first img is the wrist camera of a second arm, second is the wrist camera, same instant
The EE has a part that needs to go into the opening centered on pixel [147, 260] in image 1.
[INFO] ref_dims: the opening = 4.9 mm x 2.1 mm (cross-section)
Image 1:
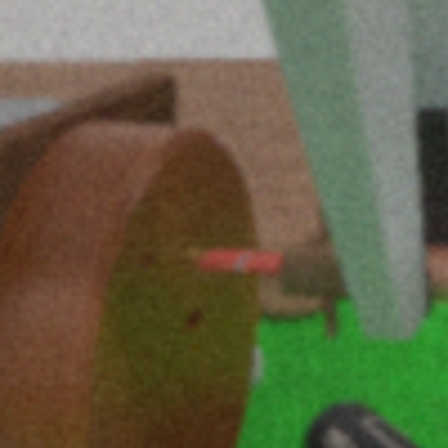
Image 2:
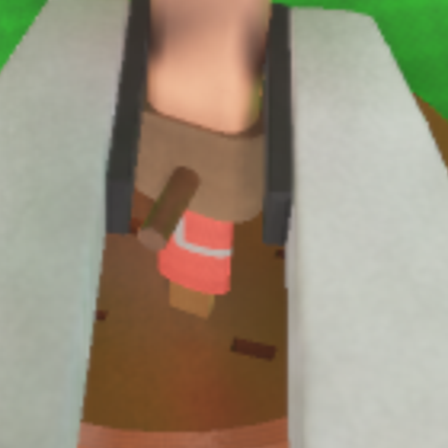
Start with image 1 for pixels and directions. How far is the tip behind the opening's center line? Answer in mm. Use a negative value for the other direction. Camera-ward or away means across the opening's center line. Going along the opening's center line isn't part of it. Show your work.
Image 1: tip at [184, 258], opening at [147, 260]
Image 2: tip at [191, 306], opening at [253, 349]
Let g be the gap along the axis, d the offset away from image 1's camera, and s the offset downward in image 1
s ≈ -0.9 mm
In image 1 it looks 5.7 mm out along the axis: 0.92 g + 0.39 d = 5.7
In image 2 it looks -6.6 mm across the axis (right is positive): -0.81 d + 0.59 s = -6.6
Solving: g = 3.0 mm, d = 7.5 mm
Final answer: 7.5
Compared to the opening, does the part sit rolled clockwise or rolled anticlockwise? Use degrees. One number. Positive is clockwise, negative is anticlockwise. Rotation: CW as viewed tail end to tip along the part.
3
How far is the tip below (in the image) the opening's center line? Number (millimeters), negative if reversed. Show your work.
Tip at [184, 258], opening at [147, 260]
Gap along the axis ≈ 3.1 mm
Pushed straight in, it lands at [166, 256]
Its miss has a component of 5.8 px toward the top of the picture
Scale that way ≈ 6.68 px/mm
Offset = 5.8 / 6.68 = 0.9 mm
Final answer: -0.9
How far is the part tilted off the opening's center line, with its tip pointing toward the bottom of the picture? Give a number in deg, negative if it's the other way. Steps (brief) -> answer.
Tip at [184, 258]
30 mm back along its center line: [367, 269]
If it were straight, that would be at [377, 278]
The difference has a component of 8.2 px toward the top of the picture
At about 7.14 px/mm, that's 8.2 / 7.14 = 1.1 mm
Its tail end leans asin(1.1 / 30) = 2° that way, so its tip points toward the bottom of the picture
Final answer: 2
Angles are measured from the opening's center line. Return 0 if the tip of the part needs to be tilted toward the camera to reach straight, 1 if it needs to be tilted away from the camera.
0
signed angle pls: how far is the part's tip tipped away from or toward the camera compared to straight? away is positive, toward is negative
+9°
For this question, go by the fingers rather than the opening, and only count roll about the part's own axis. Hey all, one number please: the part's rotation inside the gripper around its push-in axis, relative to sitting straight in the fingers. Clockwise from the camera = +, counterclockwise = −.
19°
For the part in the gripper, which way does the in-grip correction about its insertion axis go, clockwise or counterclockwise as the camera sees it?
counterclockwise
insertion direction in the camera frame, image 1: [-0.88, -0.19, 0.43]
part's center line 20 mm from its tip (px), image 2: [198, 182]
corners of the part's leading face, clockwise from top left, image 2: [175, 294], [213, 307], [207, 319], [169, 305]
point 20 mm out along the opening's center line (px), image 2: [244, 209]
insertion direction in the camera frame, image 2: [0.09, 0.85, 0.53]
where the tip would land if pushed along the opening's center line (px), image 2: [193, 326]
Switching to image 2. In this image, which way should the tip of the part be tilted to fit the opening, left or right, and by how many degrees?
Right, 6 degrees
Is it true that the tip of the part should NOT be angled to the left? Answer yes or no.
yes
